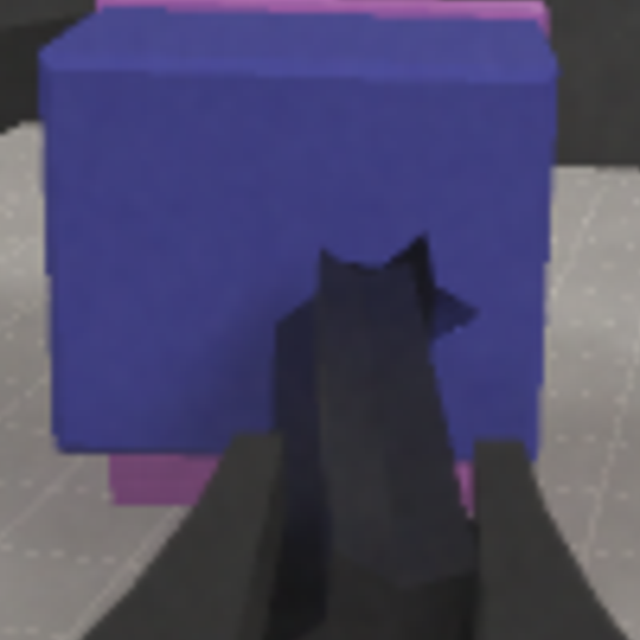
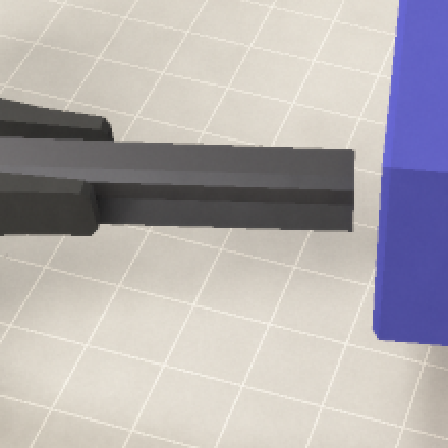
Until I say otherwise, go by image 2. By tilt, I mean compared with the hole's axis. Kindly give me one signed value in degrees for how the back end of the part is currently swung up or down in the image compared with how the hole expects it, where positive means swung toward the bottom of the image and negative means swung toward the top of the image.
+3°
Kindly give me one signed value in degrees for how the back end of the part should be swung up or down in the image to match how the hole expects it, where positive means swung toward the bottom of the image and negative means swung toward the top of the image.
-3°
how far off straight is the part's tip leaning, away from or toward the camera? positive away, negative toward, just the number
+3°
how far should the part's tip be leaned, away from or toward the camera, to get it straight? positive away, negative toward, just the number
-3°
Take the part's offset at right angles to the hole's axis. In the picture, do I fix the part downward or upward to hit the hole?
Fix it downward in the picture.
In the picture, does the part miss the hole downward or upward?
It misses upward in the picture.
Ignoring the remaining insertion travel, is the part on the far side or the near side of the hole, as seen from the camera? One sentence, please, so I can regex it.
It is on the far side.
